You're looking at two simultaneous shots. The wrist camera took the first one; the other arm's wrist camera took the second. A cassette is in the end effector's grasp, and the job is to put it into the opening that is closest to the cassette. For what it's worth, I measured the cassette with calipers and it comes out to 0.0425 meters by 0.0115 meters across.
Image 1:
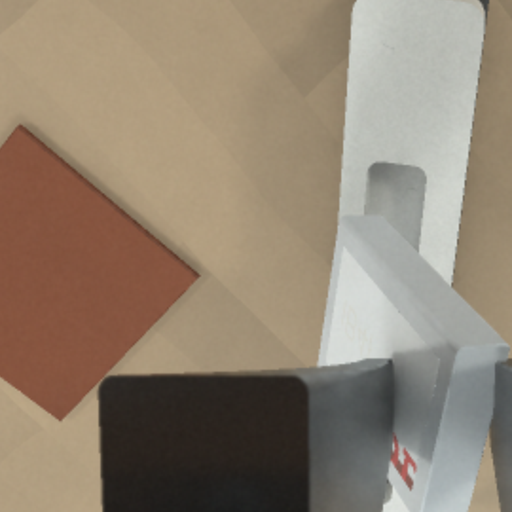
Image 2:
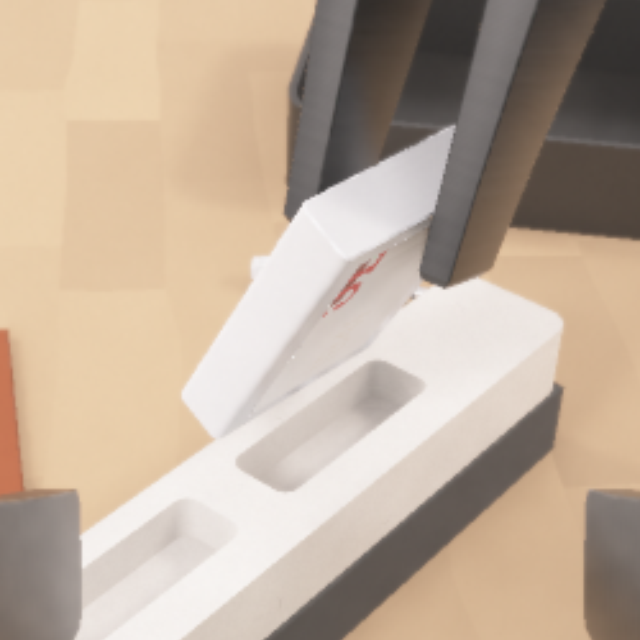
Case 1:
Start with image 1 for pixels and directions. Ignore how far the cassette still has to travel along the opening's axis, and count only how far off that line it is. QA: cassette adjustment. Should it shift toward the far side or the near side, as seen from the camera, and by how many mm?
Near side, 8.8 mm

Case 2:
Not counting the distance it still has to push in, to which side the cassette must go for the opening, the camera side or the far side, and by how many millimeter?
To the camera side, 8.8 mm.

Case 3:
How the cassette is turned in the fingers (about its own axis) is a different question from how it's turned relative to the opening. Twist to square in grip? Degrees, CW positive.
-12°

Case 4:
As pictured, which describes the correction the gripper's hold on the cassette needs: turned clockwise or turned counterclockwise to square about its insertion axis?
It needs to be turned counterclockwise.

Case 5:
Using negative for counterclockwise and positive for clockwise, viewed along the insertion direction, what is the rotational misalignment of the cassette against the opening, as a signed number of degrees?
+4°

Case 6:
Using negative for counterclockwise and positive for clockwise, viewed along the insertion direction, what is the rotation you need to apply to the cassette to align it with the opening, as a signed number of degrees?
-4°

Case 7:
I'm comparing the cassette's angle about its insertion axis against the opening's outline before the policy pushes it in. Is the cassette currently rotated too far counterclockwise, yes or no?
No.

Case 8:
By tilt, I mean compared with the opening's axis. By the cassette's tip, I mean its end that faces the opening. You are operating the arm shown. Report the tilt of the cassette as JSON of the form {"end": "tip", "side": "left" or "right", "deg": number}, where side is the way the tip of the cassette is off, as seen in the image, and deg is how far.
{"end": "tip", "side": "left", "deg": 29}

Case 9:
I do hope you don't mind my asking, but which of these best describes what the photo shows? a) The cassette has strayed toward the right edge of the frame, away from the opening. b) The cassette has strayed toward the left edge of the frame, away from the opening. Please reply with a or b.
b

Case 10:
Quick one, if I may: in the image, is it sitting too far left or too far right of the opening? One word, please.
left

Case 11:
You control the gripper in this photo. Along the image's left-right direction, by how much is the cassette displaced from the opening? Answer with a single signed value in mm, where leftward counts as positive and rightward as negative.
+6.4 mm
